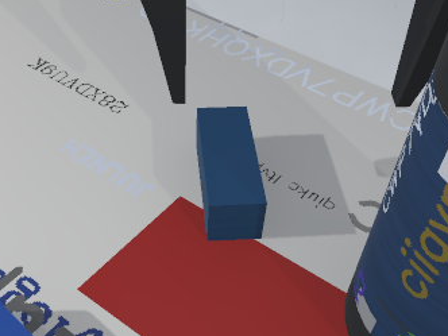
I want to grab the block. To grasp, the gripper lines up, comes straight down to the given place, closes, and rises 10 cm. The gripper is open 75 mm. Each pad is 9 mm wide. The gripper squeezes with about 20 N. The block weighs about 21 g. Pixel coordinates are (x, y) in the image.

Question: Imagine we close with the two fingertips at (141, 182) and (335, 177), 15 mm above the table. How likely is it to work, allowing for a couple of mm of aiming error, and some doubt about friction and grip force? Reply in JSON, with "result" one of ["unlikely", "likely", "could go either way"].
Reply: {"result": "likely"}
